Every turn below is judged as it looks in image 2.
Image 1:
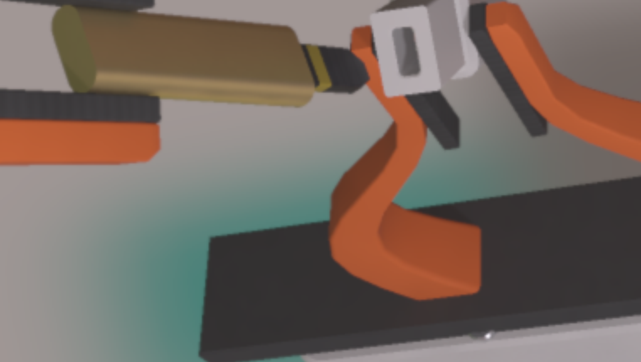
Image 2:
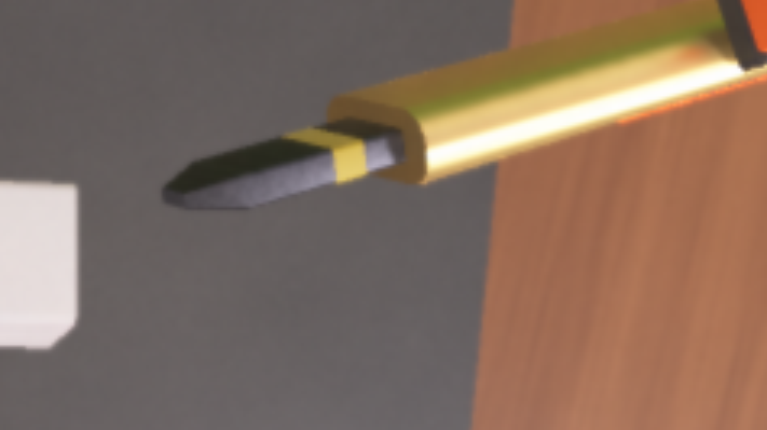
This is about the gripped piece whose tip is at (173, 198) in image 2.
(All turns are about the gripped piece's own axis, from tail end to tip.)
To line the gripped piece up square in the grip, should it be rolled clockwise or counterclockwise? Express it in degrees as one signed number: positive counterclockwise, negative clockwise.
+21
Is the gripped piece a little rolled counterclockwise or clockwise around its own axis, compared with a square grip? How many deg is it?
clockwise, 21 degrees
